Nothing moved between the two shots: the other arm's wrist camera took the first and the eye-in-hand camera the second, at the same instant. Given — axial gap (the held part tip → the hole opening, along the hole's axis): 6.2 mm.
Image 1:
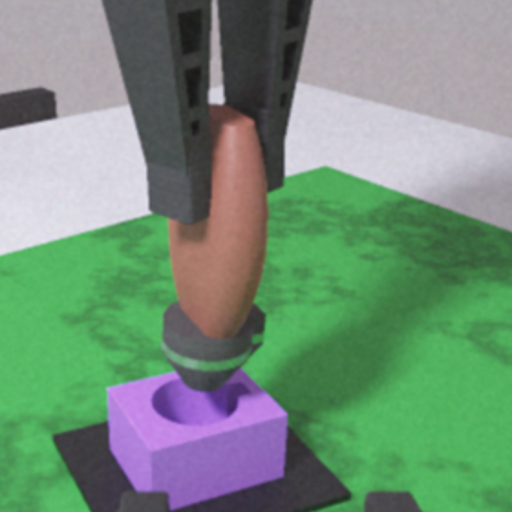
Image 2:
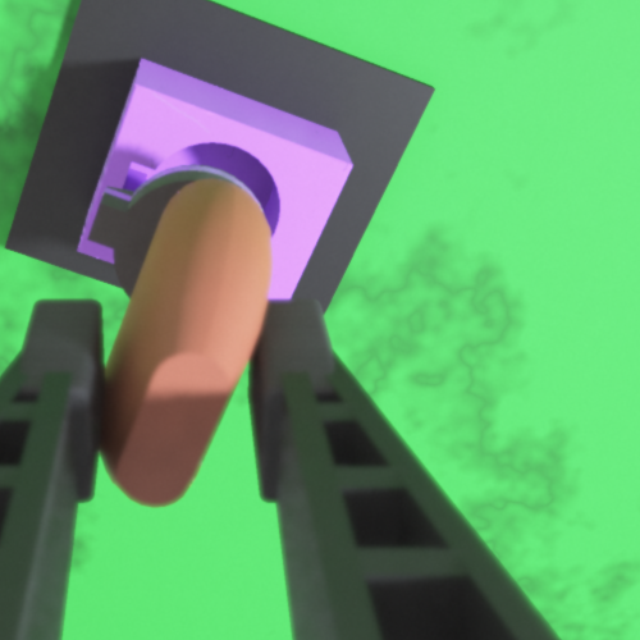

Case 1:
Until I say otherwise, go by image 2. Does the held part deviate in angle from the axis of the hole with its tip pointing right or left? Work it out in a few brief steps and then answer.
Tip at (195, 218)
50 mm back along its center line: (184, 315)
If it were straight, that would be at (194, 331)
The difference has a component of 9.4 px left
At about 6.49 px/mm, that's 9.4 / 6.49 = 1.4 mm
Its tail end leans asin(1.4 / 50) = 2° that way, so its tip points right
Answer: Right

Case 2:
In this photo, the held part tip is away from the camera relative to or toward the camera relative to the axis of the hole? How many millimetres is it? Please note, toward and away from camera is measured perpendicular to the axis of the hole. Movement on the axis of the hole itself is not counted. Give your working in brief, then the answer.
Image 2: tip at (195, 218), hole at (211, 209)
Image 1: tip at (203, 380), hole at (195, 400)
Let g be the gap along the axis, d the offset away from image 2's camera, and s the offset to the right in image 2
s ≈ -3.3 mm
In image 2 it looks 1.6 mm out along the axis: 0.34 g + 0.94 d + 0.02 s = 1.6
In image 1 it looks 6.3 mm out along the axis: 0.83 g + 0.38 d - 0.41 s = 6.3
Solving: g = 6.2 mm, d = -0.5 mm
Answer: Toward, 0.5 mm

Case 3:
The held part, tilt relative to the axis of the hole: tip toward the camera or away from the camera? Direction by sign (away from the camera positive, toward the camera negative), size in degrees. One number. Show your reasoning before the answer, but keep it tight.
Tip at (195, 218)
50 mm back along its center line: (184, 315)
If it were straight, that would be at (194, 331)
The difference has a component of 15.2 px toward the camera
At about 5.81 px/mm, that's 15.2 / 5.81 = 2.6 mm
Its tail end leans asin(2.6 / 50) = 3° that way, so its tip points away from the camera
Answer: 3

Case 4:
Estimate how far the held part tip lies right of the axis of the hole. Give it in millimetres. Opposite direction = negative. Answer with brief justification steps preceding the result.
Tip at (195, 218), hole at (211, 209)
Gap along the axis ≈ 6.2 mm
Pushed straight in, it lands at (195, 208)
Its miss has a component of 16.0 px left
Scale that way ≈ 4.87 px/mm
Offset = 16.0 / 4.87 = 3.3 mm
Answer: -3.3

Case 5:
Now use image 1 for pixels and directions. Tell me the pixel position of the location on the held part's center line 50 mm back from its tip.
(215, 237)

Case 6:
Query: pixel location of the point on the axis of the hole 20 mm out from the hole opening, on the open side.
(195, 346)

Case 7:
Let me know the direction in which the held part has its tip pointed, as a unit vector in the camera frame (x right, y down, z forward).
[-0.05, 0.86, 0.50]

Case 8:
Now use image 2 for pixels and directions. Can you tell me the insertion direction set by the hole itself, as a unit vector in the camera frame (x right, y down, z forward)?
[0.04, -0.46, 0.89]

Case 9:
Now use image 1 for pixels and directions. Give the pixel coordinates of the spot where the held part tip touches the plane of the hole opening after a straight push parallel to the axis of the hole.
(203, 396)

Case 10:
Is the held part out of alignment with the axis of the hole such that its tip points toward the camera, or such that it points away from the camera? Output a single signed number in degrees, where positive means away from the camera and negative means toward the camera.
1

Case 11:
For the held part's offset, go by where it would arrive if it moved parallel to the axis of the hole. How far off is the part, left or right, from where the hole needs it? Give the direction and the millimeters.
2.5 mm right
